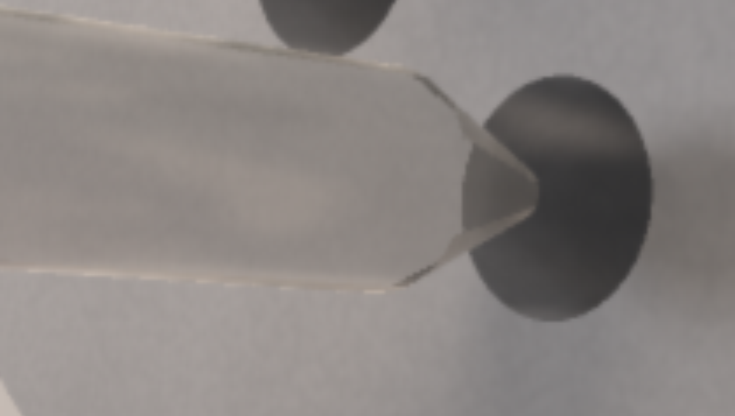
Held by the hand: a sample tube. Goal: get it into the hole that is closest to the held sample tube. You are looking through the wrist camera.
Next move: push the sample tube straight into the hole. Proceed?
Yes. It's lined up and straight, so slide it straight in.
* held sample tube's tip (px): (517, 193)
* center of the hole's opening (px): (553, 197)
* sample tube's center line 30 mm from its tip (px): (73, 146)
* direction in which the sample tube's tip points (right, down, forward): [0.76, 0.09, 0.65]
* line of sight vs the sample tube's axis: 41°
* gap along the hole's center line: 0.003 m
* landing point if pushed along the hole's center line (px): (553, 197)
